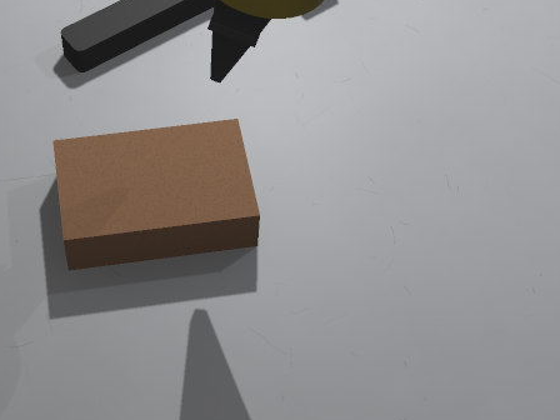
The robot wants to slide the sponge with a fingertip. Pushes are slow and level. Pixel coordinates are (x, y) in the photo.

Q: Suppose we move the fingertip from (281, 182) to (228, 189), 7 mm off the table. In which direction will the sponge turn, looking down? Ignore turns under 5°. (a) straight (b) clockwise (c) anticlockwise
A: a
